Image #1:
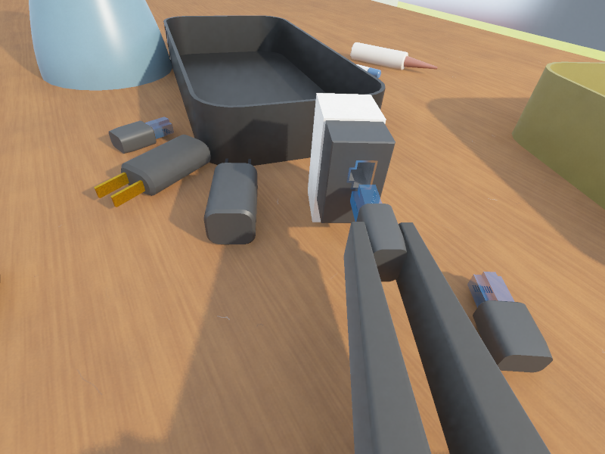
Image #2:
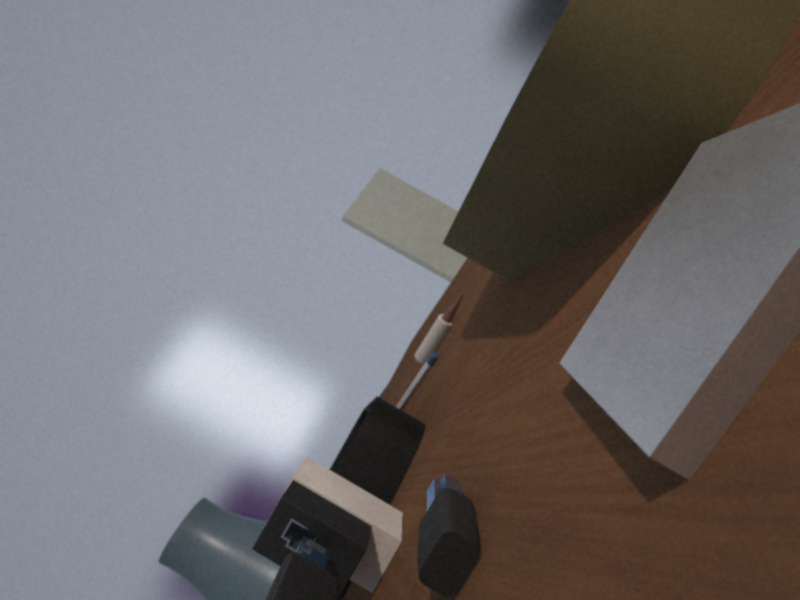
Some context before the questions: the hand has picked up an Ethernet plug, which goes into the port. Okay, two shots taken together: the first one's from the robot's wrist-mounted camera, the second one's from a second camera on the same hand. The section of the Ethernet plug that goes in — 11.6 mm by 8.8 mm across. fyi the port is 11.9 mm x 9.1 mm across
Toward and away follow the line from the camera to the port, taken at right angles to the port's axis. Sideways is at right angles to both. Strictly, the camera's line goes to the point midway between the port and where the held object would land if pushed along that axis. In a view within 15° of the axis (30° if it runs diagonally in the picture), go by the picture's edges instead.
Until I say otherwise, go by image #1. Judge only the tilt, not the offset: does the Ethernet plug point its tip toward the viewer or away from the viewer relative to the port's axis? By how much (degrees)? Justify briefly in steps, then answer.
If it were straight, the Ethernet plug would be seen about 39° from end-on
It's seen about 40° from end-on
Its tail end leans 40 - 39 = 1° away from the viewer, so its tip points toward the viewer
=> Toward, 1 degree
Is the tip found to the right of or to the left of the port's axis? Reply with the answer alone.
Left
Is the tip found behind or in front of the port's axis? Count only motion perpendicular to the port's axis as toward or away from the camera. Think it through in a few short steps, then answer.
Image #1: tip at (364, 195), port at (363, 175)
Image #2: tip at (312, 550), port at (300, 536)
Let g be the gap along the axis, d the offset away from image #1's camera, and s the offset to the right in image #1
s ≈ -2.7 mm
In image #1 it looks 7.7 mm out along the axis: 0.59 g + 0.81 d + 0.01 s = 7.7
In image #2 it looks 2.3 mm out along the axis: 0.49 g - 0.35 d - 0.8 s = 2.3
Solving: g = 4.7 mm, d = 6.1 mm
=> Behind
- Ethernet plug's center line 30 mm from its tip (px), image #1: (381, 250)
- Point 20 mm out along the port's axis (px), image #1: (375, 206)
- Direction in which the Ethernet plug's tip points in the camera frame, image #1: [-0.05, -0.69, 0.72]
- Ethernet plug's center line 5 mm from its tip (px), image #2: (310, 557)
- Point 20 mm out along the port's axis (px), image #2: (286, 565)
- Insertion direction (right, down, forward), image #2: [0.02, 0.03, 1.00]
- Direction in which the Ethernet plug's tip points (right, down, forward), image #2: [0.00, 0.00, 1.00]
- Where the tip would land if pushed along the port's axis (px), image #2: (315, 543)
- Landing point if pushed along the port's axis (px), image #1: (361, 189)
